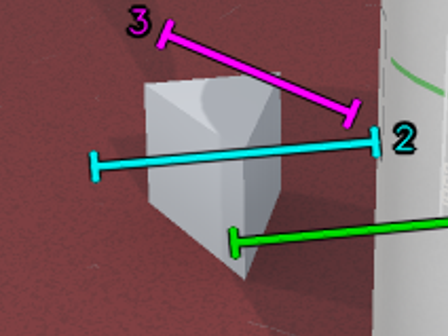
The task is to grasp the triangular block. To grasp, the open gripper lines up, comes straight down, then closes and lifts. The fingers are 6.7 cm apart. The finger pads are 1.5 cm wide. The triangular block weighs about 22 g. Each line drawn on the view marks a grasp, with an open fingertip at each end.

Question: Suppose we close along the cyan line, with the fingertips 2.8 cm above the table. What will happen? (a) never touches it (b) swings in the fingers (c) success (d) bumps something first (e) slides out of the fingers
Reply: c
